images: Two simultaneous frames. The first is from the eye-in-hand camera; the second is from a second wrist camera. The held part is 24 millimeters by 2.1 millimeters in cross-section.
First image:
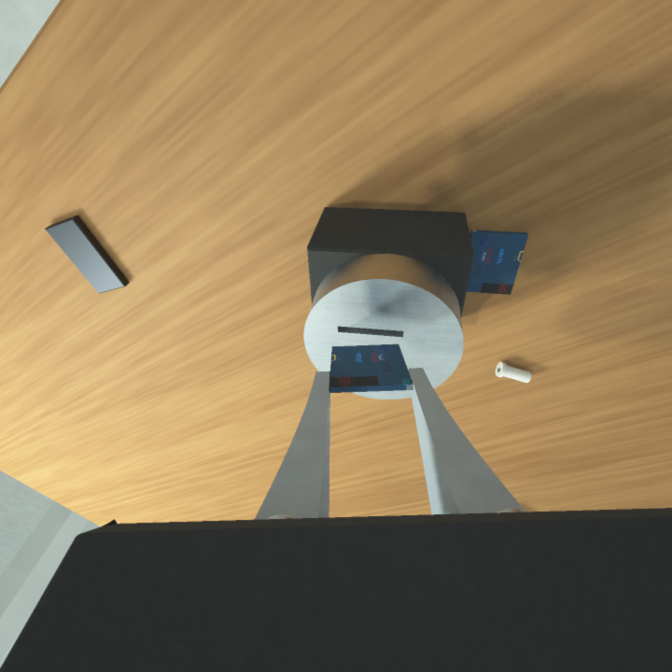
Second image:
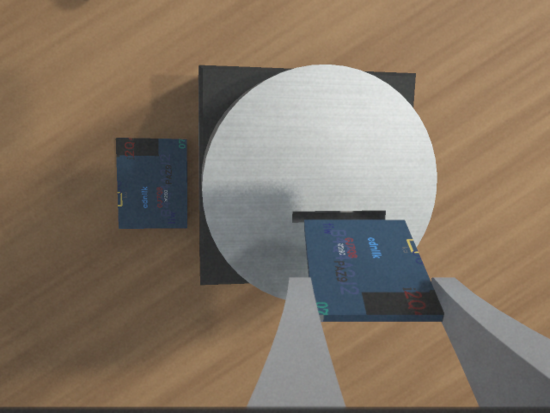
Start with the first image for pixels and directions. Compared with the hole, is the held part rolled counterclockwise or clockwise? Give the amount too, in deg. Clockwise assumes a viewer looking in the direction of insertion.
3 deg counterclockwise
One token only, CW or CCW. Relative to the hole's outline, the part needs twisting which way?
CW
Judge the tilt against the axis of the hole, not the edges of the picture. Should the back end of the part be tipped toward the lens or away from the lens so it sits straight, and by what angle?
Away from the lens, 21°
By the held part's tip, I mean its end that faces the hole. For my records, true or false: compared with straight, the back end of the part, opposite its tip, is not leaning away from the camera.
True
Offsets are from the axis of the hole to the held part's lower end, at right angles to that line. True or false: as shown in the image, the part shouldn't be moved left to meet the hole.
True
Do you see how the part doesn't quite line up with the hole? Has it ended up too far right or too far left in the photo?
It's ended up too far left.
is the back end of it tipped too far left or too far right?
right
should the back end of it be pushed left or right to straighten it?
left
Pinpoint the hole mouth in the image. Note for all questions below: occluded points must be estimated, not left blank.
(370, 331)
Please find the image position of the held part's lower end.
(365, 347)
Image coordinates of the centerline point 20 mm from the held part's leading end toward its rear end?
(368, 371)
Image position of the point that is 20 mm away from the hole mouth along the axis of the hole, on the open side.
(364, 368)
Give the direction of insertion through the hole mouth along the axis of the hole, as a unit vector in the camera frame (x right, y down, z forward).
[0.15, -0.63, 0.76]
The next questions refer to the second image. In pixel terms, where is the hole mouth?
(339, 216)
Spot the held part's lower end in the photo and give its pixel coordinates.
(354, 223)
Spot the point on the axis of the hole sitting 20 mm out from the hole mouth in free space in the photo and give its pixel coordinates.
(365, 235)
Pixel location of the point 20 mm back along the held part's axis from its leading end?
(367, 276)
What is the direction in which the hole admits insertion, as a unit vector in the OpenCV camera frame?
[-0.16, -0.18, 0.97]
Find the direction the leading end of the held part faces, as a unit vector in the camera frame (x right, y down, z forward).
[0.00, -0.52, 0.86]
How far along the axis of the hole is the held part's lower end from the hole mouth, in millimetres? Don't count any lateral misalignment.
9.0 mm
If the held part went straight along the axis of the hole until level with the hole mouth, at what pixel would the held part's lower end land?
(343, 215)
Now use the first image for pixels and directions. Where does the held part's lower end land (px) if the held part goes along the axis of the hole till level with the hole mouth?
(367, 331)
